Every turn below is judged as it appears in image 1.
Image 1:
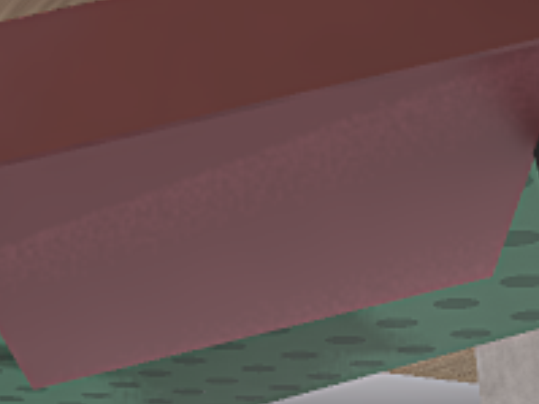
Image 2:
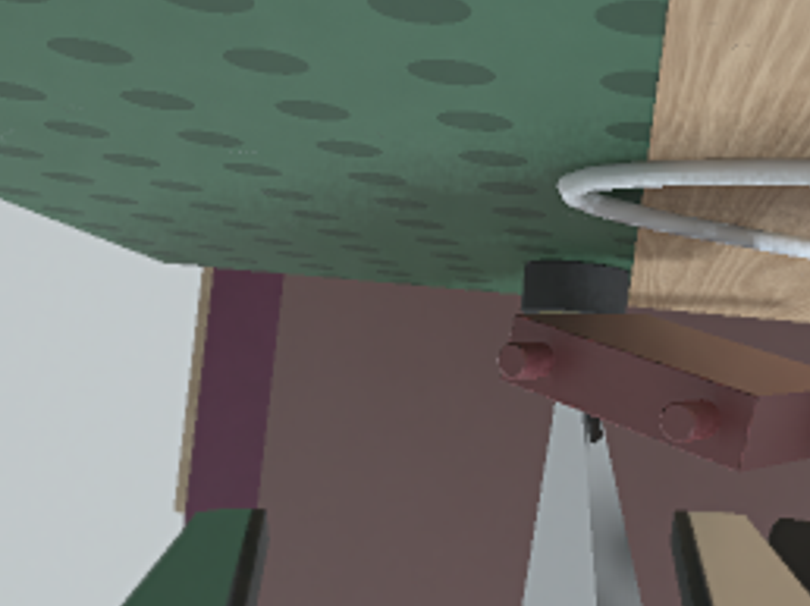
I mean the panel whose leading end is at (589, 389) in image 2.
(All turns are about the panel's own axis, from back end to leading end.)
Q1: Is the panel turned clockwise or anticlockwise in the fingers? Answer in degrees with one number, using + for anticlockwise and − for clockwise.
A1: 14
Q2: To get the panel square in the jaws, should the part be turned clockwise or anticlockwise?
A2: Clockwise
